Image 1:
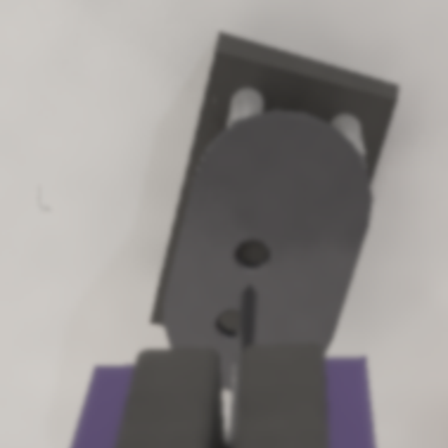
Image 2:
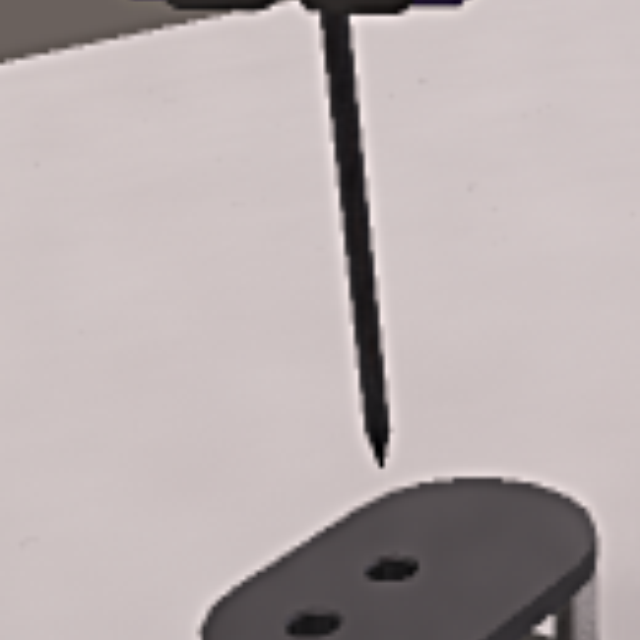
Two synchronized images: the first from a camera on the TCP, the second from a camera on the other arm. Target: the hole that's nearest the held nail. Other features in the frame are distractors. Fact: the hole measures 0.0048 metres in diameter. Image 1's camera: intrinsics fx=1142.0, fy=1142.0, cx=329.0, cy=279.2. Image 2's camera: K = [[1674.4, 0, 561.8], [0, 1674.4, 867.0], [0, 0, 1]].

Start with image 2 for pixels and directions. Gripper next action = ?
It's lined up and straight, so guide it straight in.
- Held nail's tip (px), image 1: [250, 285]
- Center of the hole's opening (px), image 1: [252, 255]
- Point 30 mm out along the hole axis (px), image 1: [243, 346]
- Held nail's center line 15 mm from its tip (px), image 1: [246, 332]
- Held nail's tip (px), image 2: [381, 466]
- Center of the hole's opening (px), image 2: [391, 568]
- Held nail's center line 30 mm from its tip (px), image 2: [347, 139]
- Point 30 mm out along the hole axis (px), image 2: [359, 268]
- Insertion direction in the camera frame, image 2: [0.03, 0.78, 0.62]
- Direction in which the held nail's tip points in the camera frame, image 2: [0.03, 0.78, 0.62]
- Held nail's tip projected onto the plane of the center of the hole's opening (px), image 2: [392, 568]
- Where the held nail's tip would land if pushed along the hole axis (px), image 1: [252, 255]
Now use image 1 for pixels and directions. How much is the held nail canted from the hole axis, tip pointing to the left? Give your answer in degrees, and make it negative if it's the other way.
+0.2
